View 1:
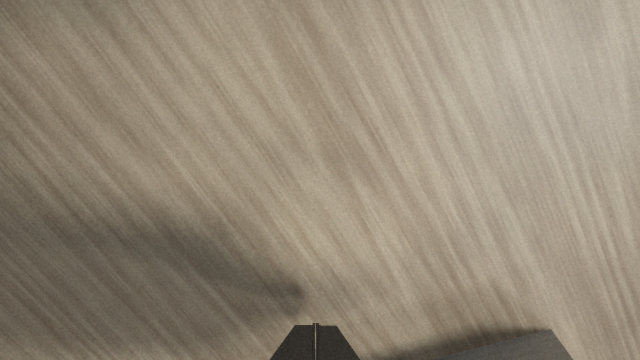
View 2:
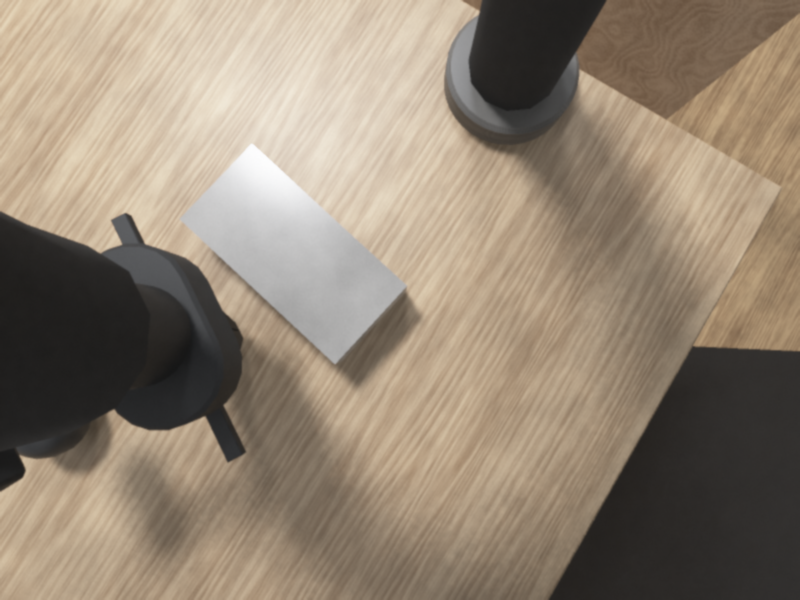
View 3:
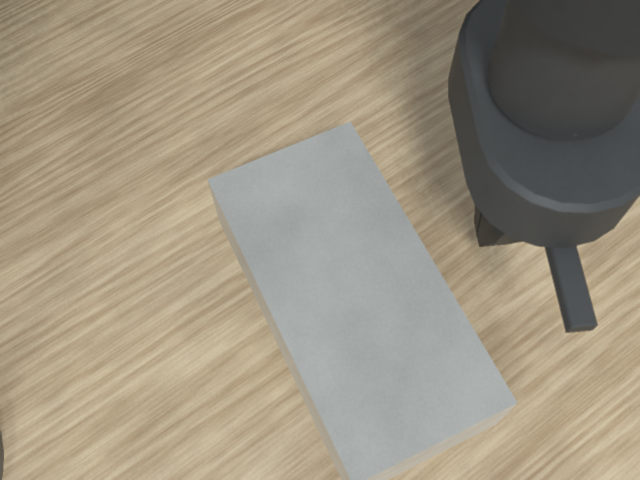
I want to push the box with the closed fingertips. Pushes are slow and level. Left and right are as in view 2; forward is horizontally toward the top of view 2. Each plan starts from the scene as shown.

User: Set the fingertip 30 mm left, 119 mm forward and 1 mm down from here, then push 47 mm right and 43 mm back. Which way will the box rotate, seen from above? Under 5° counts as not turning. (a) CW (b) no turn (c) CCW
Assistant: b

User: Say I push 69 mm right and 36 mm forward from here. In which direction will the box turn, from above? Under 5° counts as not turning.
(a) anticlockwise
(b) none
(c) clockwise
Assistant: a

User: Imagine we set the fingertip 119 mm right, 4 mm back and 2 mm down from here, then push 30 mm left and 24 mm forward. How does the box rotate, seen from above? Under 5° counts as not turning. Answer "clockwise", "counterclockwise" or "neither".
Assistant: neither
